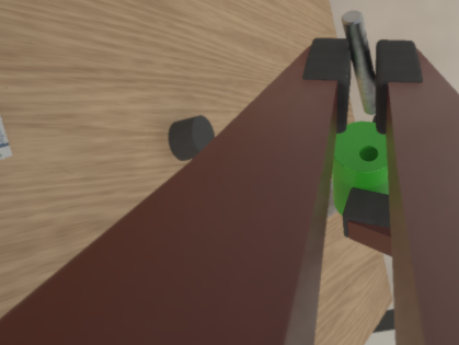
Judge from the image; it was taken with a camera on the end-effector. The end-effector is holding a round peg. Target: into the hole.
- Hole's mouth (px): [368, 153]
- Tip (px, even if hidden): [372, 108]
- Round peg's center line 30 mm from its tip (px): [352, 21]
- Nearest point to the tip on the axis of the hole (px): [370, 124]
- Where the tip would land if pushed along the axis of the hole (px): [371, 137]
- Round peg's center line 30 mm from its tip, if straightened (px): [377, 17]
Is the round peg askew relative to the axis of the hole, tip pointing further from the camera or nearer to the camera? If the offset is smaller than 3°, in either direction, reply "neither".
neither
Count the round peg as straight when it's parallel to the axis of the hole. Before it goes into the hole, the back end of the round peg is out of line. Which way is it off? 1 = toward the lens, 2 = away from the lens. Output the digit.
1
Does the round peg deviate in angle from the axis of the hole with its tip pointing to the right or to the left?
Right
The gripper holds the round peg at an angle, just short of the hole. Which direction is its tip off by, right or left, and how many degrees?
Right, 10 degrees
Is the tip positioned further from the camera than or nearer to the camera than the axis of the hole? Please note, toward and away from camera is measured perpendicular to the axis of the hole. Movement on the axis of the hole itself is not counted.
Further
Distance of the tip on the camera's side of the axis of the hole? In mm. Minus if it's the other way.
-5.2
